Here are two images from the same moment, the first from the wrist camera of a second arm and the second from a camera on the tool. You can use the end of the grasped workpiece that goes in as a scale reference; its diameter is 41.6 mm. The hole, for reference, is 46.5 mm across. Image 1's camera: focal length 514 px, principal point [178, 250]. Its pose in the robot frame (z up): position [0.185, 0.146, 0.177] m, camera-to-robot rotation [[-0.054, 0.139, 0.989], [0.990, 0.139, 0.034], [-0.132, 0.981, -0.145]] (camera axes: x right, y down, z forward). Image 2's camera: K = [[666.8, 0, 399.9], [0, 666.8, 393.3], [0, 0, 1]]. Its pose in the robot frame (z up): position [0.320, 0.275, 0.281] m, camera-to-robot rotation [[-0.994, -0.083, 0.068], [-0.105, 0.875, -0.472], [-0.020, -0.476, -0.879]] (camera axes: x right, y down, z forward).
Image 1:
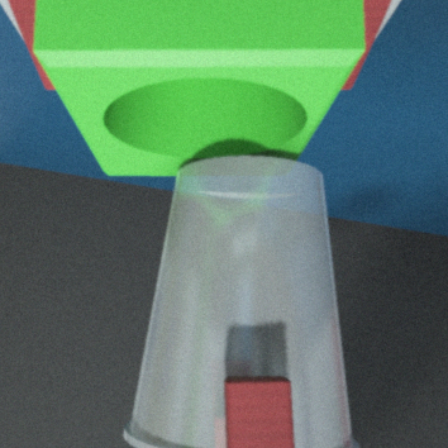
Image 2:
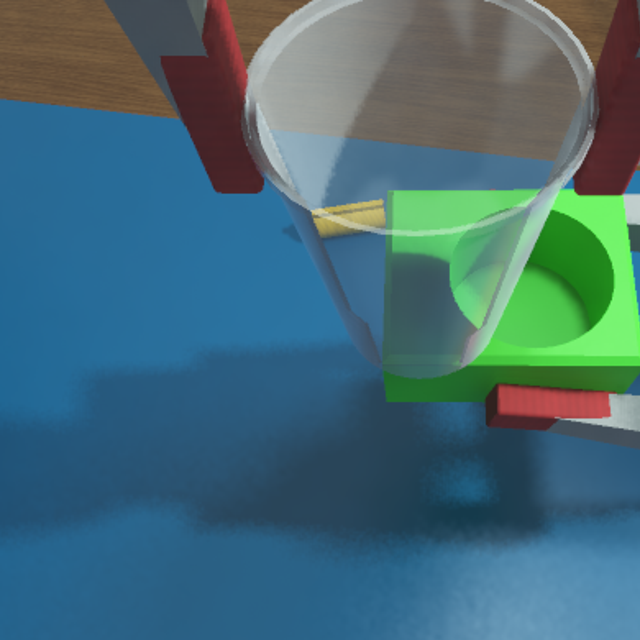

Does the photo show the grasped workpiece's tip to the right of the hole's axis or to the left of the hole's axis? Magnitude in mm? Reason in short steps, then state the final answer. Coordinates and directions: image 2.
Tip at [420, 309], hole at [531, 274]
Gap along the axis ≈ 3.4 mm
Pushed straight in, it lands at [420, 315]
Its miss has a component of 102.8 px left
Scale that way ≈ 3.59 px/mm
Offset = 102.8 / 3.59 = 28.6 mm
=> left, 28.6 mm
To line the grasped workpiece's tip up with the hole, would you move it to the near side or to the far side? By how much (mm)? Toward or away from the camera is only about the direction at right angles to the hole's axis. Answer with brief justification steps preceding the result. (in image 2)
Image 2: tip at [420, 309], hole at [531, 274]
Image 1: tip at [248, 179], hole at [204, 125]
Let g be the gap along the axis, d the offset away from image 2's camera, and s the offset to the right in image 2
s ≈ -28.7 mm
In image 2 it looks -16.6 mm out along the axis: 0.55 g + 0.83 d + 0.11 s = -16.6
In image 1 it looks 15.0 mm out along the axis: 0.93 g - 0.07 d - 0.37 s = 15.0
Solving: g = 3.3 mm, d = -18.4 mm
=> far side, 18.4 mm
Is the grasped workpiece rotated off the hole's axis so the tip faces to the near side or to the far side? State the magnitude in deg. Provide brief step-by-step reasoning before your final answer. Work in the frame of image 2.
If it were straight, the grasped workpiece would be seen about 29° from end-on
It's seen about 31° from end-on
Its rear end leans 31 - 29 = 2° to the far side, so its tip points to the near side
=> near side, 2 degrees
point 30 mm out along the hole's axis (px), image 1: [203, 254]
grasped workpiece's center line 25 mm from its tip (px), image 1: [245, 264]
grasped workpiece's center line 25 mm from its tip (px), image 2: [419, 254]
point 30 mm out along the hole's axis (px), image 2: [551, 207]
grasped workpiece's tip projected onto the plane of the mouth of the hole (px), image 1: [248, 167]
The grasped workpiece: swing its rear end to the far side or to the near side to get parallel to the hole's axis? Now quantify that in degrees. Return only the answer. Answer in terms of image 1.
0 degrees
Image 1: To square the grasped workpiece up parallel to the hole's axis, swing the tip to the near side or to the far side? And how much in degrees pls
0 degrees
